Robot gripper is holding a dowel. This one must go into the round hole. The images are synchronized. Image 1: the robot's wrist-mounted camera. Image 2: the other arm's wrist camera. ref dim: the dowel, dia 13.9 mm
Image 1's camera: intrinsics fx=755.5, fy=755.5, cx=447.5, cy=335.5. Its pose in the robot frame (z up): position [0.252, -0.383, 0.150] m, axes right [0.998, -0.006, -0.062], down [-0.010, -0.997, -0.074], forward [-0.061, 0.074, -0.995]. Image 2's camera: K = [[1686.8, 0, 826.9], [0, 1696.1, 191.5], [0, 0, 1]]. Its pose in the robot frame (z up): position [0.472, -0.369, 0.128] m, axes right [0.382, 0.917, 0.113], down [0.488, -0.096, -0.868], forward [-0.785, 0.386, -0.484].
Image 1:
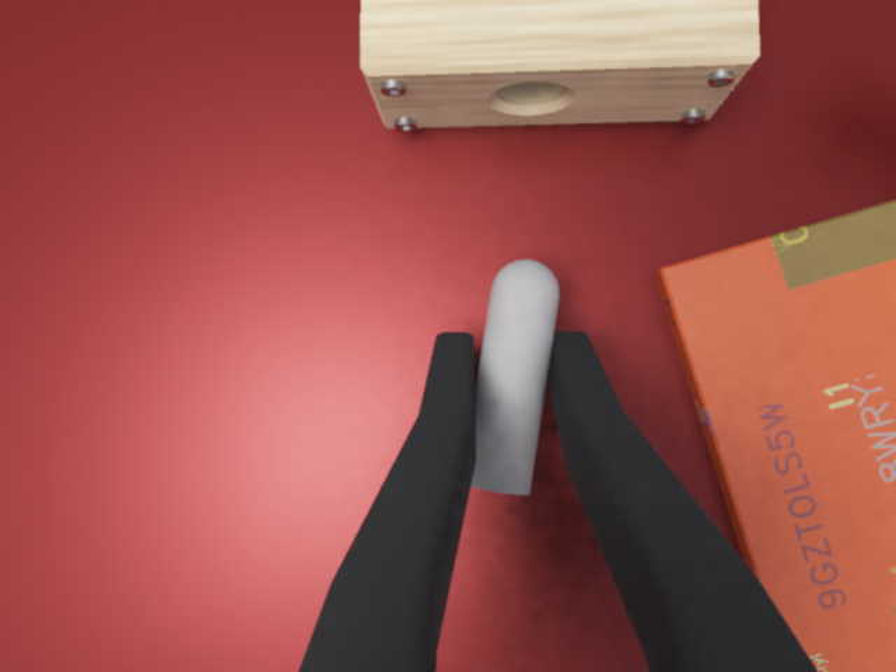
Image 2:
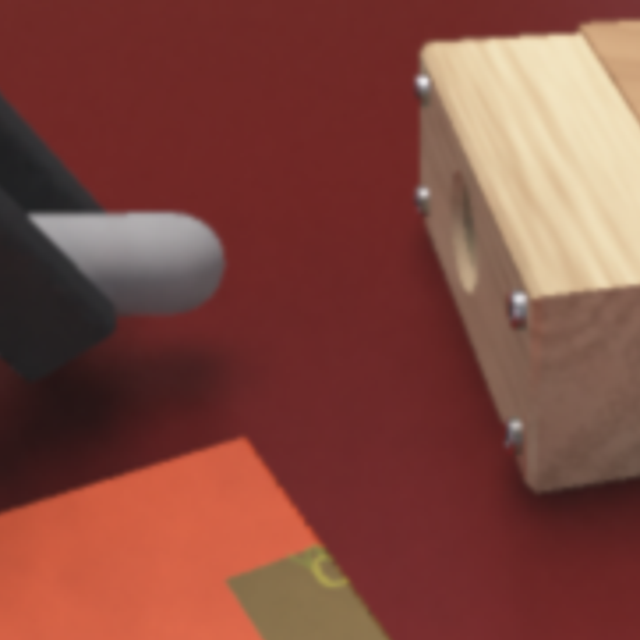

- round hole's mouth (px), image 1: (531, 99)
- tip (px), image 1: (530, 261)
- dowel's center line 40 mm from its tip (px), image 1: (500, 455)
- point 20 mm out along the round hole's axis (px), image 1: (532, 194)
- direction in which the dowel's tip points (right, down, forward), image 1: [0.16, -0.98, 0.07]
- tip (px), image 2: (222, 262)
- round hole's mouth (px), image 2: (463, 232)
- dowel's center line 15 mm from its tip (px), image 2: (107, 265)
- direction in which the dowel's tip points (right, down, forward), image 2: [0.97, -0.01, 0.25]
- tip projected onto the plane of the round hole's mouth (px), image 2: (462, 237)
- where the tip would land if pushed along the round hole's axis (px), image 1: (528, 101)
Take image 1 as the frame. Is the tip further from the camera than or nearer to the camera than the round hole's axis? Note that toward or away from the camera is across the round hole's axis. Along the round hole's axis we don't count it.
further
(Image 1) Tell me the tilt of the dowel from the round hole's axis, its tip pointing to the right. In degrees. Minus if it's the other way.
9
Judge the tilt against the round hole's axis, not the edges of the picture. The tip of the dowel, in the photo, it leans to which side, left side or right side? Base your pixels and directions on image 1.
right
